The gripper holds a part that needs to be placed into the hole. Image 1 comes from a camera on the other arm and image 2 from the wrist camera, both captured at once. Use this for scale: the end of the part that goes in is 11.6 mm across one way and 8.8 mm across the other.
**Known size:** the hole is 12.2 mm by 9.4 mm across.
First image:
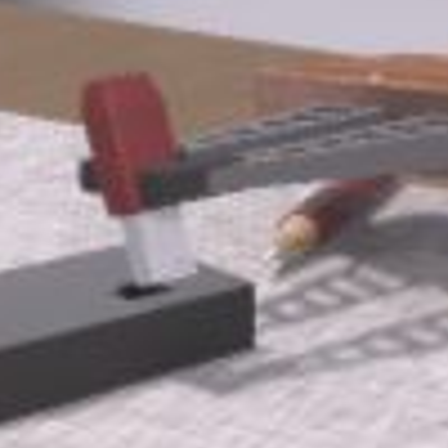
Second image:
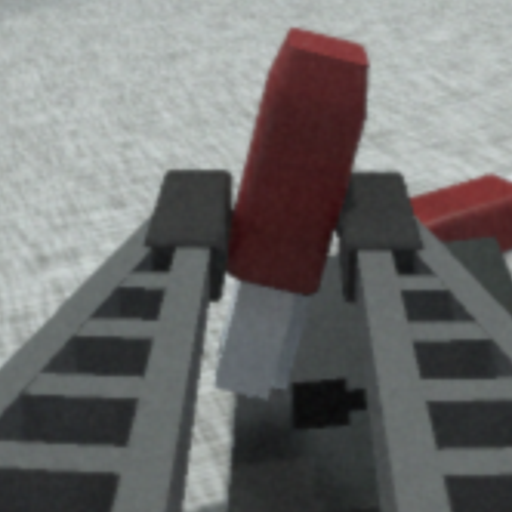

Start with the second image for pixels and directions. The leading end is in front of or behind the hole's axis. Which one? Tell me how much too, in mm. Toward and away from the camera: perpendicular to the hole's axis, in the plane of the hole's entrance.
1.0 mm behind
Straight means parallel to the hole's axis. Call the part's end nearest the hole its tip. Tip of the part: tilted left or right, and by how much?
Left by 20°
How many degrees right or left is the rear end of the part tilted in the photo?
20° right.
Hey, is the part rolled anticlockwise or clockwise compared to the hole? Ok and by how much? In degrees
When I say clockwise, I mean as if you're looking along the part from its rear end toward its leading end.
0 degrees
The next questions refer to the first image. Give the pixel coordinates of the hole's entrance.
[142, 291]
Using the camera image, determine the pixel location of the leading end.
[166, 279]
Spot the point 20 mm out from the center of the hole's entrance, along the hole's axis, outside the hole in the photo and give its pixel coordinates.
[139, 201]
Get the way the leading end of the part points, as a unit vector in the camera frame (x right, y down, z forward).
[0.21, 0.94, 0.26]
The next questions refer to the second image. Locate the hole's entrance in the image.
[319, 403]
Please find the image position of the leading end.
[241, 372]
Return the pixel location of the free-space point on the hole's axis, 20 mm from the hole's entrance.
[303, 257]
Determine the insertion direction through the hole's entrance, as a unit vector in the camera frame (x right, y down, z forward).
[0.10, 0.97, 0.24]
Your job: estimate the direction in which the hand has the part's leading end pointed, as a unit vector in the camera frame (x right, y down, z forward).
[-0.25, 0.95, 0.20]
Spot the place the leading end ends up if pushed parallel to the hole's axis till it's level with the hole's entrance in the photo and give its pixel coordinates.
[246, 408]
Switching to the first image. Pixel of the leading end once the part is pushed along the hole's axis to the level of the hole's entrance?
[167, 302]
